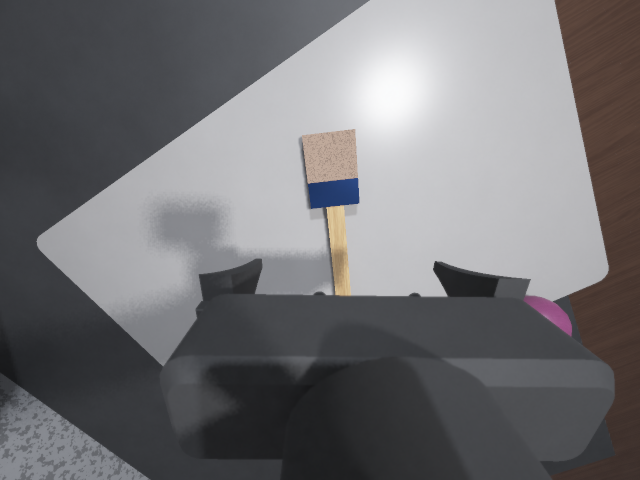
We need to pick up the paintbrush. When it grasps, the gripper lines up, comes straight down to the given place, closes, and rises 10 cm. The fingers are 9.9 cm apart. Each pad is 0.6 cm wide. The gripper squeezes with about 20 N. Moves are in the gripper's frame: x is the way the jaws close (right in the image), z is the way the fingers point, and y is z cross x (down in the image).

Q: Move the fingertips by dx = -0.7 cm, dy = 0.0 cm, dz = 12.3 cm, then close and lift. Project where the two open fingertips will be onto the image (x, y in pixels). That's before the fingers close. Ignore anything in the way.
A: (280, 210) and (376, 212)

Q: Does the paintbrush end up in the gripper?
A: No.

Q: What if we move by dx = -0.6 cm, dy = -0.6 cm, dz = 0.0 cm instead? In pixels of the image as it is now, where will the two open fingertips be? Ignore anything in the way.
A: (250, 252) and (424, 255)

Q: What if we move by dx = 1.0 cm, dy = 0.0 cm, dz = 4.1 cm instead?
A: (288, 238) and (424, 240)
